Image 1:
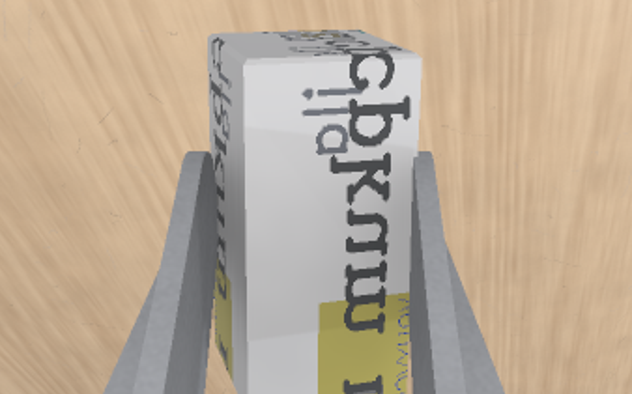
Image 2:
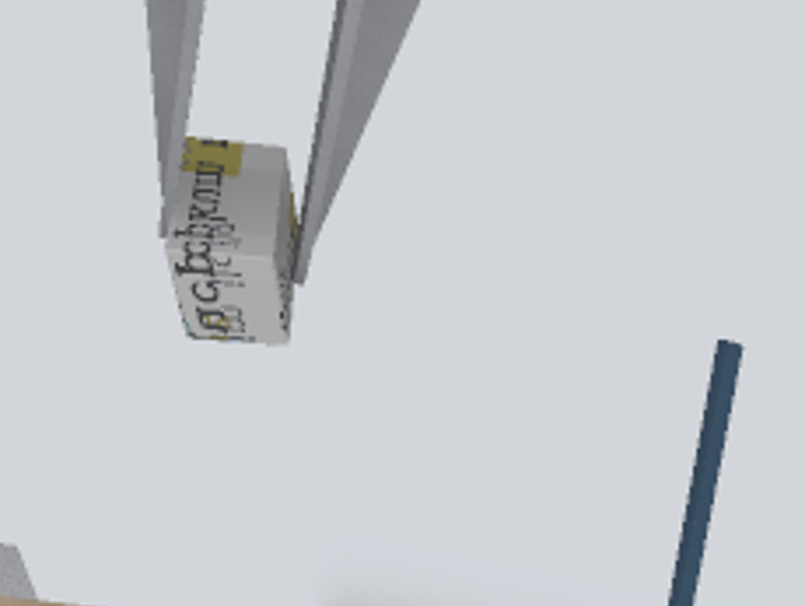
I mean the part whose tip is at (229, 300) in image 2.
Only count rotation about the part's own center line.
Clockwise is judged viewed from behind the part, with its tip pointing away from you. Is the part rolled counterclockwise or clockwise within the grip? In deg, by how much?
18.4° clockwise
